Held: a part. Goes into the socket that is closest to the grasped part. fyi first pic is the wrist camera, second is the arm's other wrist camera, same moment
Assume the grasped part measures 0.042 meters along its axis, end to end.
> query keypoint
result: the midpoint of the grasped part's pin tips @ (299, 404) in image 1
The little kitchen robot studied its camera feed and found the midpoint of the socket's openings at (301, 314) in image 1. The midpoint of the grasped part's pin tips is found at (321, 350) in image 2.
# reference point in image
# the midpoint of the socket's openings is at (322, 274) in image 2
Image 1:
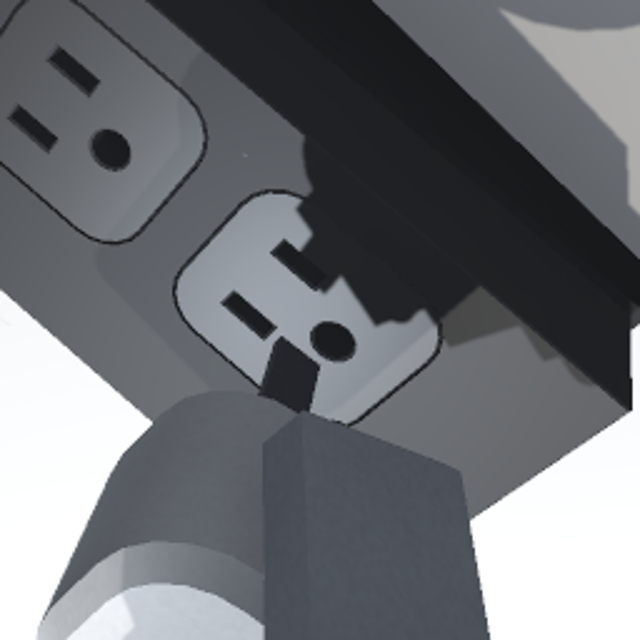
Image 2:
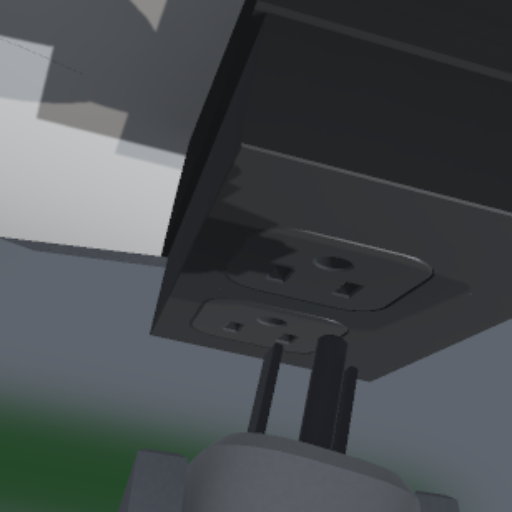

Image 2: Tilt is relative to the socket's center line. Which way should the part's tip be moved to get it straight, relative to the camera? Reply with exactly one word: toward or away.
toward
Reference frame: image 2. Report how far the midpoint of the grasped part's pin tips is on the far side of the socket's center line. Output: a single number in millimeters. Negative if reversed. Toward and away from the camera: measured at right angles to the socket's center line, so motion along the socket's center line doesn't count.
-4.9
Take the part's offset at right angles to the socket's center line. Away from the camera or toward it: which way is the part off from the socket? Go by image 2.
toward
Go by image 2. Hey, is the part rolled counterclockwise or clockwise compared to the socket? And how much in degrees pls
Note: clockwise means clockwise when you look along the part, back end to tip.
0°
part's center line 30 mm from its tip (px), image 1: (248, 608)
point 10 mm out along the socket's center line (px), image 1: (279, 358)
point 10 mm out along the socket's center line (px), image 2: (315, 331)
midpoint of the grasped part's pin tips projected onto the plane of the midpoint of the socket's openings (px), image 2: (331, 265)
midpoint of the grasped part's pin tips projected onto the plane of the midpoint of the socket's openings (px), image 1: (329, 337)
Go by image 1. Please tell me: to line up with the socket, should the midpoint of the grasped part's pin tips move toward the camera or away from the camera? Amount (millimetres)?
toward, 1.4 mm
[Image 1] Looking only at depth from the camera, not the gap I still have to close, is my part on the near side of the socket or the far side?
It's on the far side.
